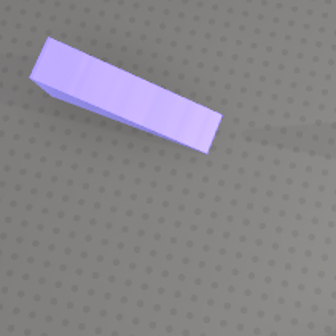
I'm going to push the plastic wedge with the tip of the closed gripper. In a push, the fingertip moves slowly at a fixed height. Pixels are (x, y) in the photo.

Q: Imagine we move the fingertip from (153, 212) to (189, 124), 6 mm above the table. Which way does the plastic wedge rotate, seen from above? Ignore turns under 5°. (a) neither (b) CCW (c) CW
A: b
